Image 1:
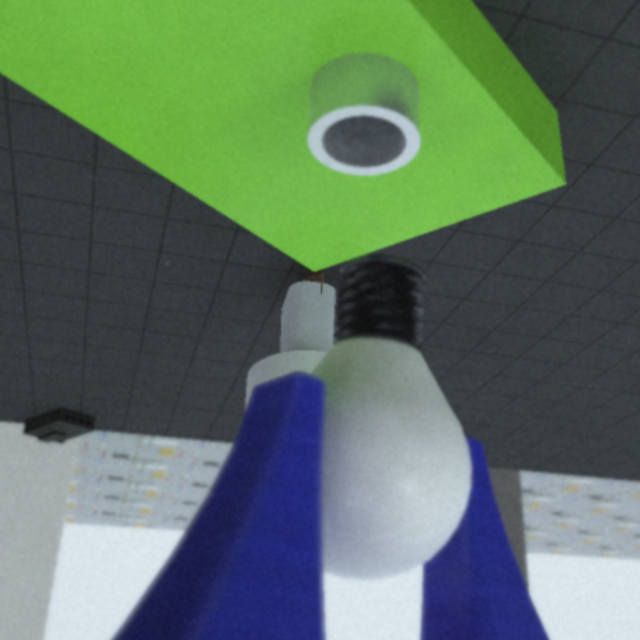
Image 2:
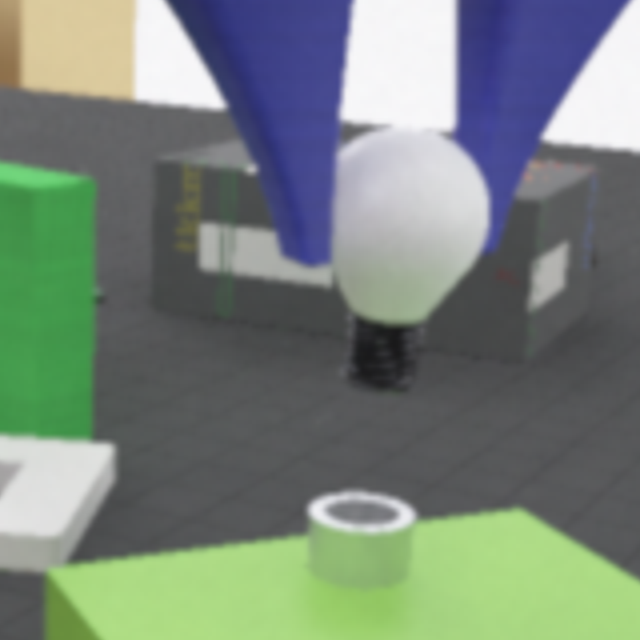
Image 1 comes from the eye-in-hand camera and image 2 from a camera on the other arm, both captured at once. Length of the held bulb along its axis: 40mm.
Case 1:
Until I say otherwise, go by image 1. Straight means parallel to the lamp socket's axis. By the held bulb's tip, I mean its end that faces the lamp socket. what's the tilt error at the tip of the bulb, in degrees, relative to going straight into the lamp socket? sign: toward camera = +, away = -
+4°

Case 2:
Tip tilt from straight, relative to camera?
4° toward the camera.

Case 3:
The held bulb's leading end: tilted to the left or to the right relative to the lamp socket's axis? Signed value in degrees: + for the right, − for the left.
5

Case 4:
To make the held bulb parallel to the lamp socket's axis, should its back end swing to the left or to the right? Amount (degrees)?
right, 5°
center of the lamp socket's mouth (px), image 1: [364, 142]
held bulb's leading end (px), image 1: [383, 271]
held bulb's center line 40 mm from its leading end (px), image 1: [356, 577]
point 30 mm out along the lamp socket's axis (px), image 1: [362, 326]
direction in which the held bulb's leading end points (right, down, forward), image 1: [0.08, -0.92, 0.39]
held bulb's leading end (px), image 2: [378, 380]
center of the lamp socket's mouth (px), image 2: [361, 512]
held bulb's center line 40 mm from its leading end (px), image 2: [413, 131]
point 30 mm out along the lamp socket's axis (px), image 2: [373, 330]
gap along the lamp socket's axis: 21.2 mm
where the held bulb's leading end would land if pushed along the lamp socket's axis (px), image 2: [369, 506]
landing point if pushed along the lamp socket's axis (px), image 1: [383, 146]
